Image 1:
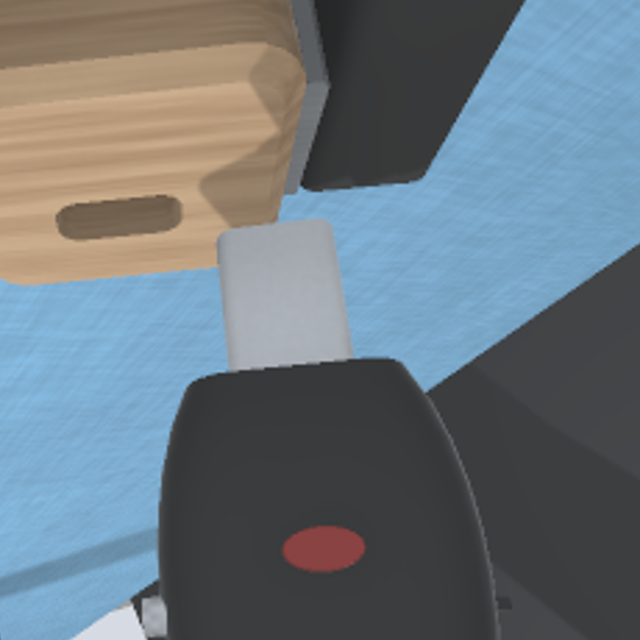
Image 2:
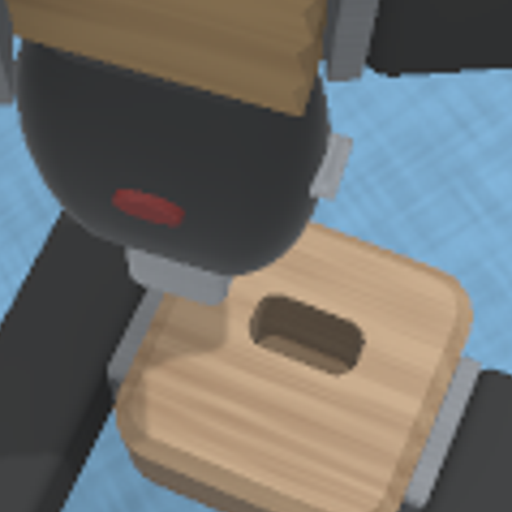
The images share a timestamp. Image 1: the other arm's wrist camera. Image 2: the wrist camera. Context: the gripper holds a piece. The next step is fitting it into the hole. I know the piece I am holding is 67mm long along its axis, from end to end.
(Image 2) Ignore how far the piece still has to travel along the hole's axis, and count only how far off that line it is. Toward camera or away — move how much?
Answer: 5.7 mm toward the camera.
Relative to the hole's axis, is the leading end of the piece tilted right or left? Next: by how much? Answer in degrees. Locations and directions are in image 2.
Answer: Left, 2 degrees
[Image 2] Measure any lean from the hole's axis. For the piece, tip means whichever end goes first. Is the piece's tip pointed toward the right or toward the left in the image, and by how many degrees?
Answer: Toward the left, 2°
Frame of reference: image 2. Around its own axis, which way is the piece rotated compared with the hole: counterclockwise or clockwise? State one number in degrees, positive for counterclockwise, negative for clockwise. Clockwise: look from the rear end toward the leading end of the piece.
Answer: 5
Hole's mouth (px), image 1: (119, 218)
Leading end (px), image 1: (272, 236)
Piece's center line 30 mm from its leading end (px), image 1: (316, 560)
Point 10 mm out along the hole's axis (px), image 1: (127, 311)
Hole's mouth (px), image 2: (306, 334)
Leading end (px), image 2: (181, 275)
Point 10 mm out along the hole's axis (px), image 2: (310, 302)
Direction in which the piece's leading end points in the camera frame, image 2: [0.06, 0.28, 0.96]
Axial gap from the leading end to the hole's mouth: 3.7 mm
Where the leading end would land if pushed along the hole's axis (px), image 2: (183, 287)
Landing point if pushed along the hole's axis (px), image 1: (267, 202)
